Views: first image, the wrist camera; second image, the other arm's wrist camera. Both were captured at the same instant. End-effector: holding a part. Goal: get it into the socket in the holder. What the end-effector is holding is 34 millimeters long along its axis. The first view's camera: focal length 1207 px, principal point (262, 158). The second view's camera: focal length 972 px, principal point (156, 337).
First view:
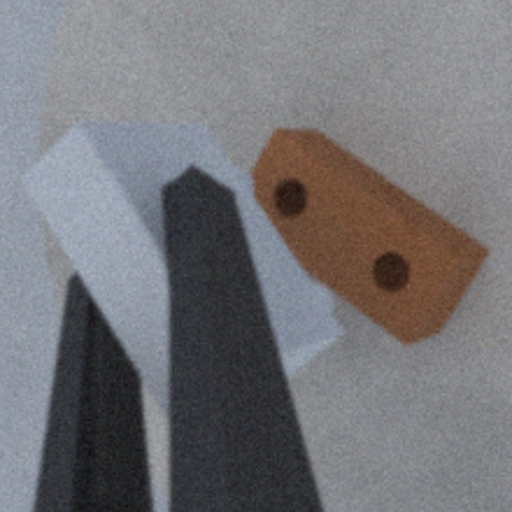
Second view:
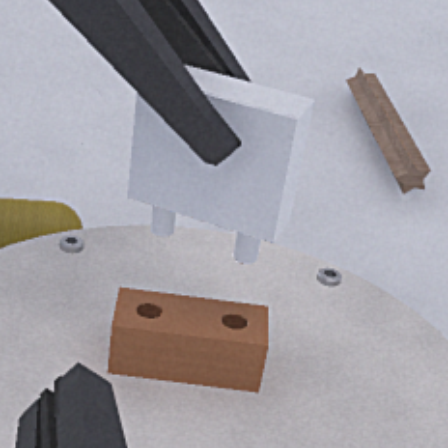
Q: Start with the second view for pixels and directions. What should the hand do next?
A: Twist the part 20° anticlockwise, as seen from its rear end. Then guide it straight in.
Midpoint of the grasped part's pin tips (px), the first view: (278, 244)
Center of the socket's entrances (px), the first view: (338, 234)
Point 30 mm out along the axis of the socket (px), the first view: (228, 251)
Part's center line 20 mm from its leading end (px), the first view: (193, 257)
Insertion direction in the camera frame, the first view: [0.49, -0.01, 0.87]
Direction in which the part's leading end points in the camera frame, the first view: [0.49, -0.01, 0.87]
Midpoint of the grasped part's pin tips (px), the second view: (202, 245)
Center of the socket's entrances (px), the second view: (191, 315)
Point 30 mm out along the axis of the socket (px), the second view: (210, 190)
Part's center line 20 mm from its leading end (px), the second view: (216, 156)
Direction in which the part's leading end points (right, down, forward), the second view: [-0.10, 0.79, 0.60]
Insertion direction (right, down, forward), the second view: [-0.10, 0.79, 0.60]
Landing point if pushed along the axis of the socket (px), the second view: (192, 314)
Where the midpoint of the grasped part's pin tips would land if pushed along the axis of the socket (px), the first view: (337, 235)
